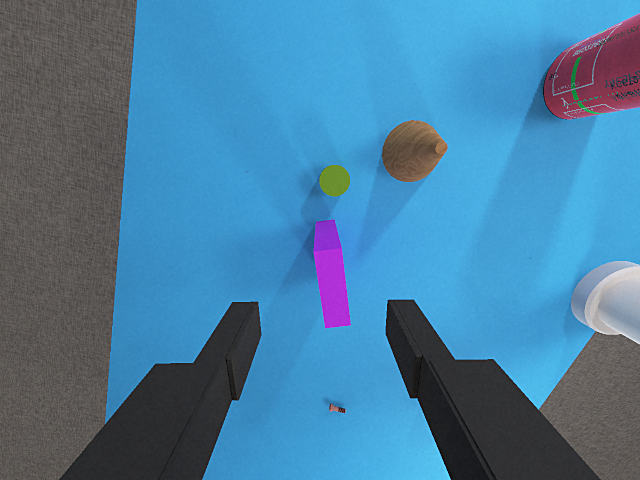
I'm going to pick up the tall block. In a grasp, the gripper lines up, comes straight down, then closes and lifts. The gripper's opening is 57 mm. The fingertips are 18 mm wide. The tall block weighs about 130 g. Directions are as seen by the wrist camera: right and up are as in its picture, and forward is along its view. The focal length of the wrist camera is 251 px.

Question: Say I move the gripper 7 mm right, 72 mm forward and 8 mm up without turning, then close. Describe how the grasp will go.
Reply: The fingers miss it, and close on air.

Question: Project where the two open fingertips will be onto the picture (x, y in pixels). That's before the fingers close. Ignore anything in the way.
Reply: (293, 277) and (370, 276)

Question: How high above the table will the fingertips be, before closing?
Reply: 108 mm

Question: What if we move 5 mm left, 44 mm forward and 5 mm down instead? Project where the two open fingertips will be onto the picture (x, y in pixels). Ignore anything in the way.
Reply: (268, 304) and (359, 303)

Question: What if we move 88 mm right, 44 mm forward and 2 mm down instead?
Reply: (416, 300) and (507, 298)

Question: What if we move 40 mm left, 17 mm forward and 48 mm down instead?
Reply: (191, 400) and (300, 398)

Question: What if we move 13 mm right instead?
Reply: (288, 318) and (414, 316)
